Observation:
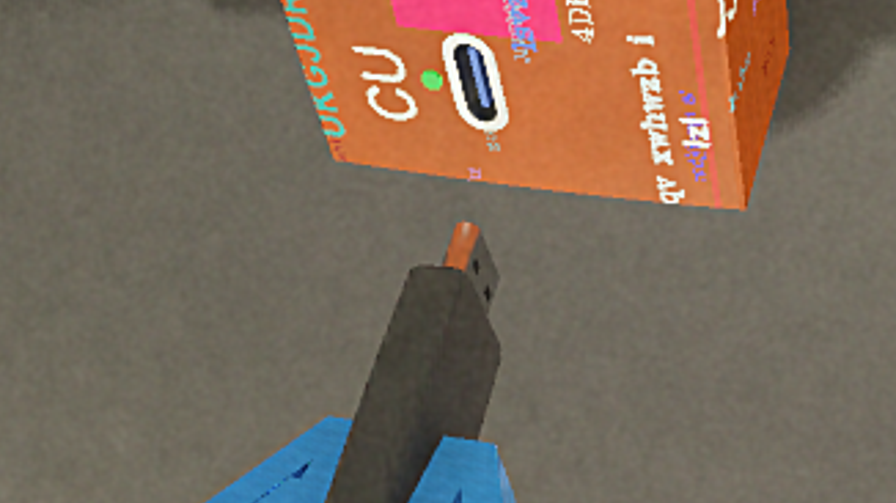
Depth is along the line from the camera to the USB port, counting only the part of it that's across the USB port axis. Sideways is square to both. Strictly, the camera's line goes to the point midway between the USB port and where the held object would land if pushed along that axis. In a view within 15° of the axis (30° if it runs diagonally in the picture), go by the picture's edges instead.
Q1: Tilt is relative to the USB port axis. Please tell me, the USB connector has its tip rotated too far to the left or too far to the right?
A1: Too far to the left.
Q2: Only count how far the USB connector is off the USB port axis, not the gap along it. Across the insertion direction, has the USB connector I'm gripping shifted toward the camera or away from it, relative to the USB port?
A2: It has shifted away from the camera.
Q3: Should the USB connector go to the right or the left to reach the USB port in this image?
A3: The left
